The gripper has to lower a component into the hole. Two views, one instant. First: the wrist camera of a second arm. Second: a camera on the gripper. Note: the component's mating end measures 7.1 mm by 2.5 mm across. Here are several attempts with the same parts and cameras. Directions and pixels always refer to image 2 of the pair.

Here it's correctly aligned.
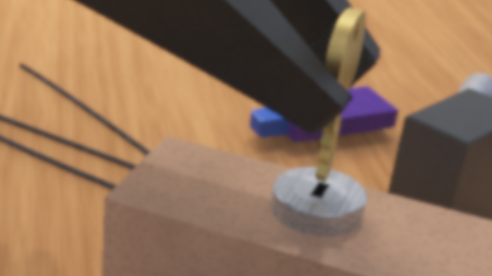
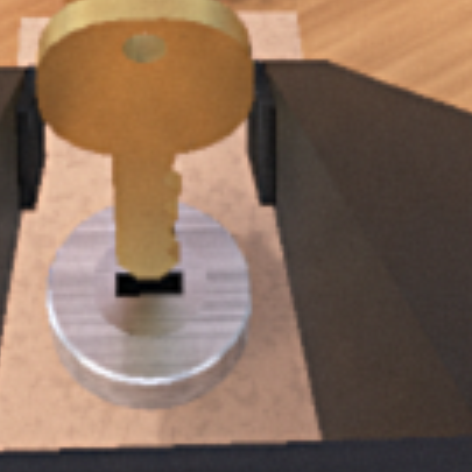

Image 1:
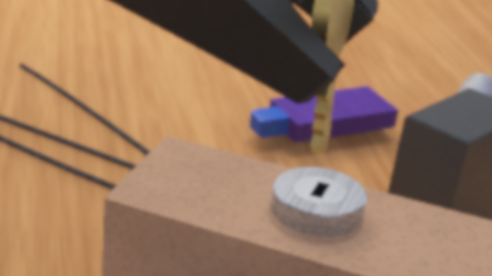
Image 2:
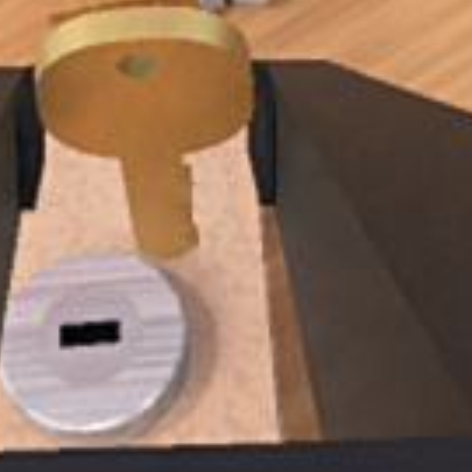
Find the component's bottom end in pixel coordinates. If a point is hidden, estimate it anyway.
x=170, y=249

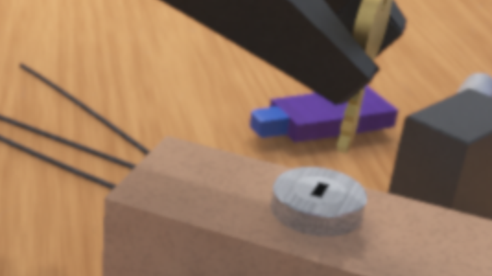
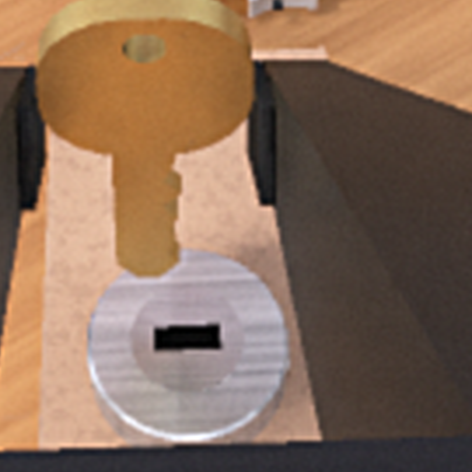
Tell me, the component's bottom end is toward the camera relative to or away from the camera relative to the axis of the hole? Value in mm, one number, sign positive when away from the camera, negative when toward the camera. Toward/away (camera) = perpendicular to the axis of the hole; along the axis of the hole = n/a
+3.3
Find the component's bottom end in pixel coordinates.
x=149, y=268

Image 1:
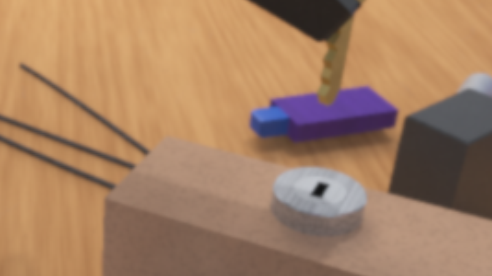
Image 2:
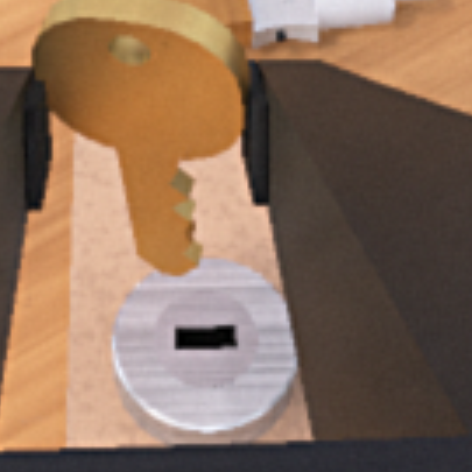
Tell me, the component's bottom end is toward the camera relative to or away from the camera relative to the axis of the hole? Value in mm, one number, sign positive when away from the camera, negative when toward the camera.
-3.3
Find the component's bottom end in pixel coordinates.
x=173, y=265

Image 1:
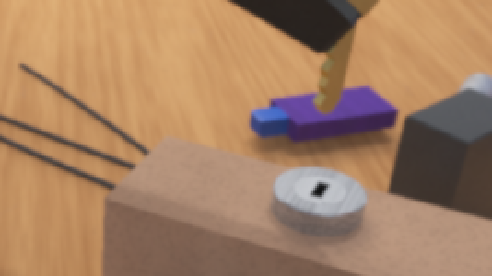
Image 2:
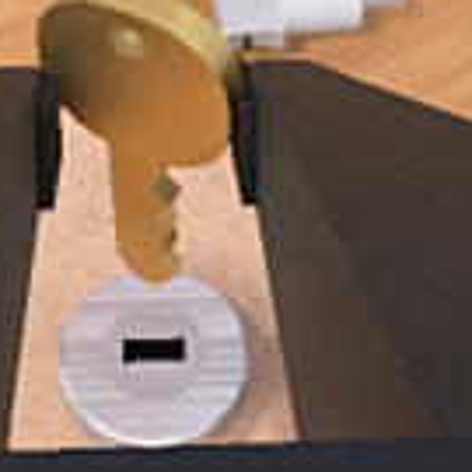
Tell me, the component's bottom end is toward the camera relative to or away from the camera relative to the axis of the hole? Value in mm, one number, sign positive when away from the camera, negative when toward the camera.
-2.3
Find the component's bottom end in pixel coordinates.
x=152, y=273

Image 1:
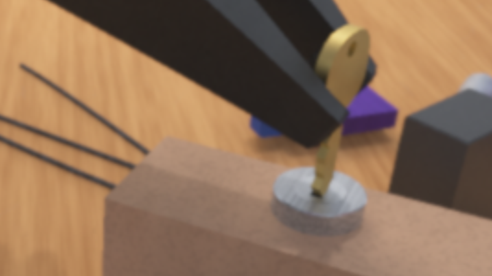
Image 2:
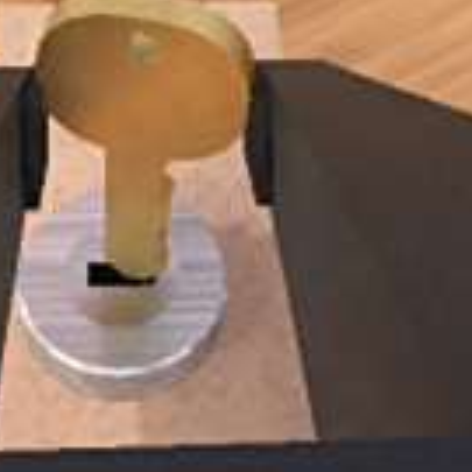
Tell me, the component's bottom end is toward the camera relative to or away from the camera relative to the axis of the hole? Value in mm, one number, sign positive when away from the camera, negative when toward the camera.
+0.5
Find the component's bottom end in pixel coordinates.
x=137, y=268
